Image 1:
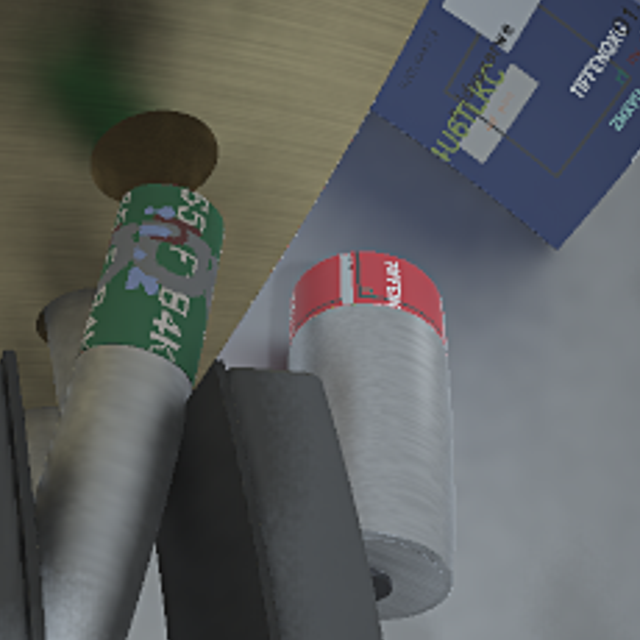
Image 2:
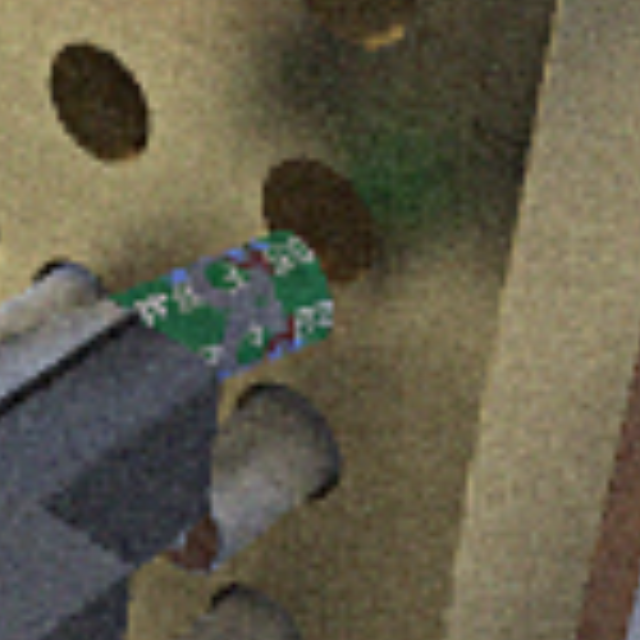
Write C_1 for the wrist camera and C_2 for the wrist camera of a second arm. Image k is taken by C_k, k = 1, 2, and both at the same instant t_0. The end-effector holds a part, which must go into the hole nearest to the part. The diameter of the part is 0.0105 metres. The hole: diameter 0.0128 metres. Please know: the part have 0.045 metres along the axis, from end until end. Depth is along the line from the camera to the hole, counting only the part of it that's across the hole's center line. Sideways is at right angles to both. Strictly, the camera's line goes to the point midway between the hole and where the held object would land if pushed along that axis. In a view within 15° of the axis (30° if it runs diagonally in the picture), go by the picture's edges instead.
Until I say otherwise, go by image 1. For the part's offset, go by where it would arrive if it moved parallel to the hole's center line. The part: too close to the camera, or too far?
Too far

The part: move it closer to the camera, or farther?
Closer

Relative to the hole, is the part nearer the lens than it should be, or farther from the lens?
Farther

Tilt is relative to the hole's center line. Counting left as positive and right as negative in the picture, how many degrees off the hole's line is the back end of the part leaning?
23°
